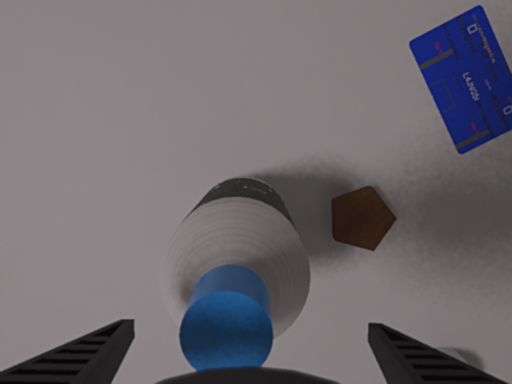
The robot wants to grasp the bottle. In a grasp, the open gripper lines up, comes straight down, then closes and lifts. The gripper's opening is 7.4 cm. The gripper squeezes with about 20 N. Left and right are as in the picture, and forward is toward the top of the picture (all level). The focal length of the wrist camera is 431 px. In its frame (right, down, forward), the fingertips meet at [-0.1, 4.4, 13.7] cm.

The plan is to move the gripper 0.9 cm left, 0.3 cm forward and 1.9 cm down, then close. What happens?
It's held firmly, and lifts cleanly.

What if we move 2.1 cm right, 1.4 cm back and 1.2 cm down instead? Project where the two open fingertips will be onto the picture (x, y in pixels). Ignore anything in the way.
[205, 351] and [416, 355]

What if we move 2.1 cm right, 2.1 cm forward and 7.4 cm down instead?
[218, 219] and [372, 221]

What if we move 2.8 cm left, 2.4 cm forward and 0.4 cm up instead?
[34, 258] and [281, 262]

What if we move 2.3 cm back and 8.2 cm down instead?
[180, 301] and [324, 303]

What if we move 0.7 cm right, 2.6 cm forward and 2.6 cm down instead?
[171, 231] and [371, 234]

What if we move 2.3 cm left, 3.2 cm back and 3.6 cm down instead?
[106, 365] and [287, 367]

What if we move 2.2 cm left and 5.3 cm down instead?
[118, 275] and [286, 277]
